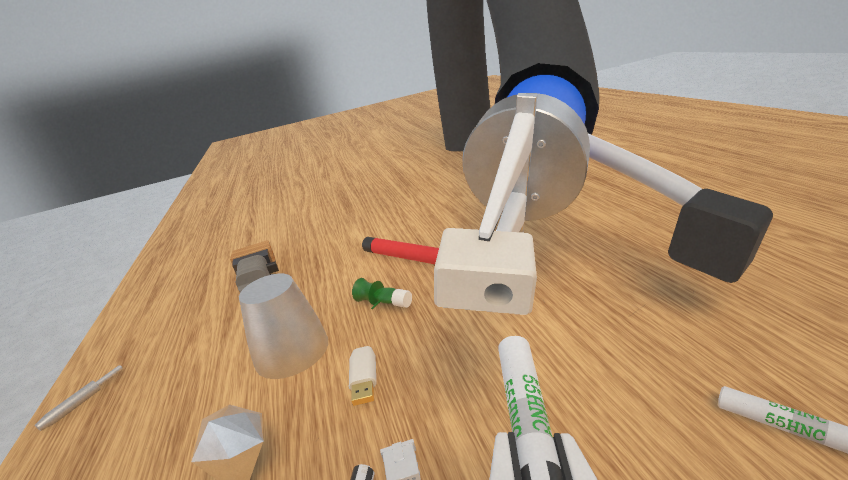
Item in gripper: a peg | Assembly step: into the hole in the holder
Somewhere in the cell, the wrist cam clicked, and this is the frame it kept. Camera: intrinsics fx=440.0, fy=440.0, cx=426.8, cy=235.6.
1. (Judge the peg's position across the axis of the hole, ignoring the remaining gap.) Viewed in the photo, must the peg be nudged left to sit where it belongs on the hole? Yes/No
Yes
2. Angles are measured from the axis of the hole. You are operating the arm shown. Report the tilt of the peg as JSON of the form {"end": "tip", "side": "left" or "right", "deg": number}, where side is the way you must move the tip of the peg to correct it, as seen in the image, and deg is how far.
{"end": "tip", "side": "right", "deg": 7}
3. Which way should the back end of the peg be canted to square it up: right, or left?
It should be canted left.
